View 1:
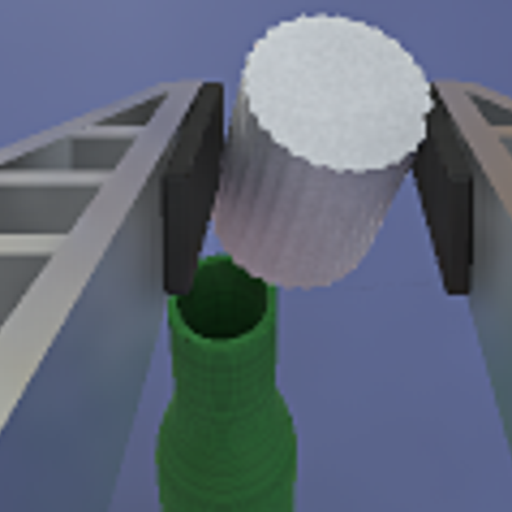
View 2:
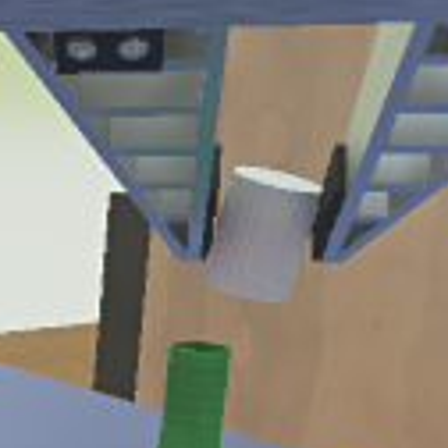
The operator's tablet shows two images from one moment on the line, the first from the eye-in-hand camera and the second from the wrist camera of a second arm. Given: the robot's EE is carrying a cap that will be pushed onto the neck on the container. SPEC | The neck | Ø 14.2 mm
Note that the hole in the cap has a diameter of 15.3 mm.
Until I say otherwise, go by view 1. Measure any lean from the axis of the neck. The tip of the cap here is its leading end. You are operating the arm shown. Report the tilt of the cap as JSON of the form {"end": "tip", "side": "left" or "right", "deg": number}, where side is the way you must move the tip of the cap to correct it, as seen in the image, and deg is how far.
{"end": "tip", "side": "right", "deg": 10}
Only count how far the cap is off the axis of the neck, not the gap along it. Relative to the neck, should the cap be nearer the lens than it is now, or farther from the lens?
Nearer
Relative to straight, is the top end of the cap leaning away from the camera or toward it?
It leans 7 degrees toward the camera.
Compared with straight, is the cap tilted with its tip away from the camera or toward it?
It's tilted with its tip away from the camera.
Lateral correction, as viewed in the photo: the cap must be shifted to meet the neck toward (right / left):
Left
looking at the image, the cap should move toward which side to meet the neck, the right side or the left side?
the left side
